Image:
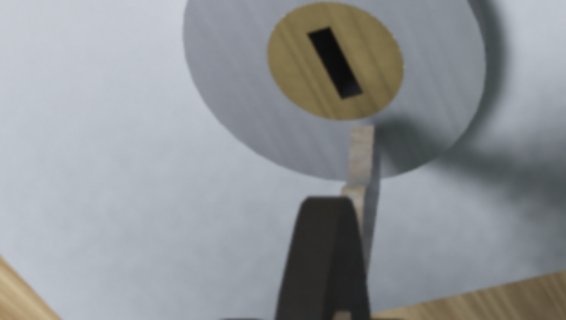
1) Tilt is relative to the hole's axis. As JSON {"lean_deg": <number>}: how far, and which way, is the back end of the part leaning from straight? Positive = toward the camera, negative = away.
{"lean_deg": 2}

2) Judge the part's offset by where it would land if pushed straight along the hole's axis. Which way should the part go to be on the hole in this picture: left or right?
left

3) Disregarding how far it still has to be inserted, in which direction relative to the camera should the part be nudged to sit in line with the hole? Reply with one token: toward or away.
toward

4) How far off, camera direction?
7.3 mm too far from the camera.

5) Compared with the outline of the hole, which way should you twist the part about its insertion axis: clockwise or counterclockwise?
Twist it counterclockwise.

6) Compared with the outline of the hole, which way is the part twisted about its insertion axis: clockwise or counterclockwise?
It's twisted clockwise.

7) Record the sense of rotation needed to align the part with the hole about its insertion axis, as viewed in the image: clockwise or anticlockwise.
anticlockwise
